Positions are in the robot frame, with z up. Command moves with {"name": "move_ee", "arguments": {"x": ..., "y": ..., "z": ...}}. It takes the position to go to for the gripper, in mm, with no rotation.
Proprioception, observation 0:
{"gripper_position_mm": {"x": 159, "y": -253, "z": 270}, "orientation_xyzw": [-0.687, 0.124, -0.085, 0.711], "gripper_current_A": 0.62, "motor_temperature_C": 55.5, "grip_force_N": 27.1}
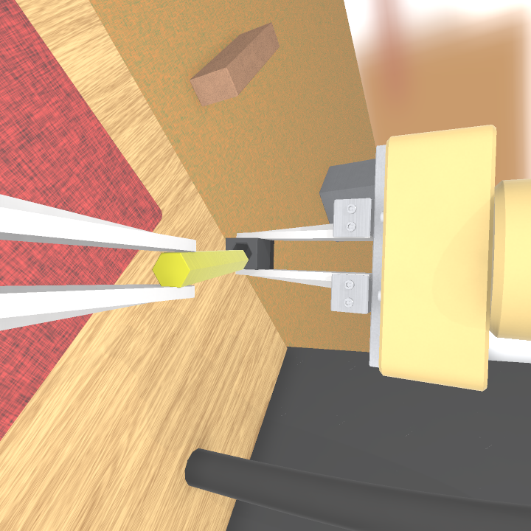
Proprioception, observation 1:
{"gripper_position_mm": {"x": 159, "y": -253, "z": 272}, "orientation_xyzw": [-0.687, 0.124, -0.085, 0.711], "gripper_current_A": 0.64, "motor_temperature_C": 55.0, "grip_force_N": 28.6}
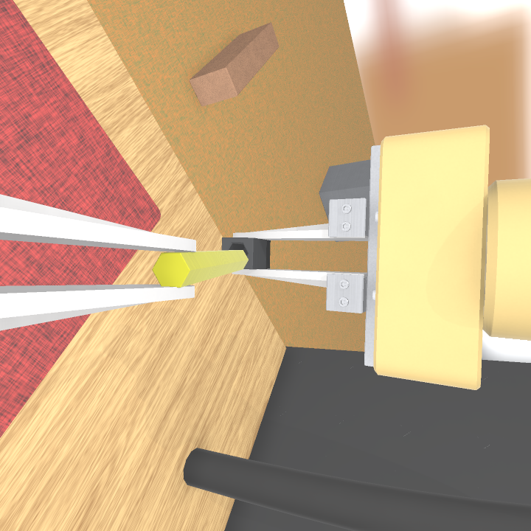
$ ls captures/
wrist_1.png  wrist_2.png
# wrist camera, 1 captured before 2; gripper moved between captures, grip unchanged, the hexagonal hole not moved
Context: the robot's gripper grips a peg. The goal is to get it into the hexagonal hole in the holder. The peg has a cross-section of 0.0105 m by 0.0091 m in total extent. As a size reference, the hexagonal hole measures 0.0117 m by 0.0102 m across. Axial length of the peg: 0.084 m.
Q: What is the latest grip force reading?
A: 28.6 N
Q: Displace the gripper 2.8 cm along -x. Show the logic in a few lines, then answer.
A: Now at {"x": 159, "y": -253, "z": 272}
Move by {"x": -28, "y": 0, "z": 0}
x: 159 - 28 = 131
y: -253 + 0 = -253
z: 272 + 0 = 272
=> {"name": "move_ee", "arguments": {"x": 131, "y": -253, "z": 272}}
